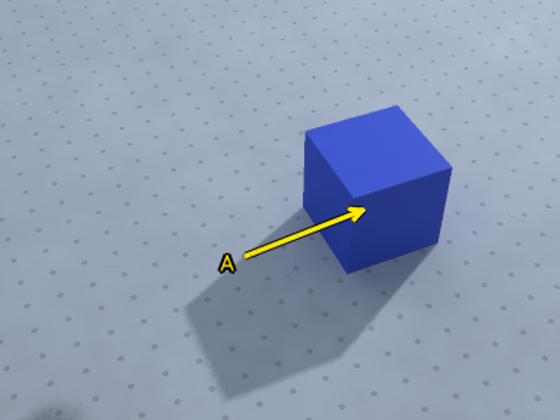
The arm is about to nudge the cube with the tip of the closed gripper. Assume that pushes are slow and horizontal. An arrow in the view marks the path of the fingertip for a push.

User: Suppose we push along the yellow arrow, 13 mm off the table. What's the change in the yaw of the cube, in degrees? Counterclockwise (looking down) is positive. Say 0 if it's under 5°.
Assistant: 0
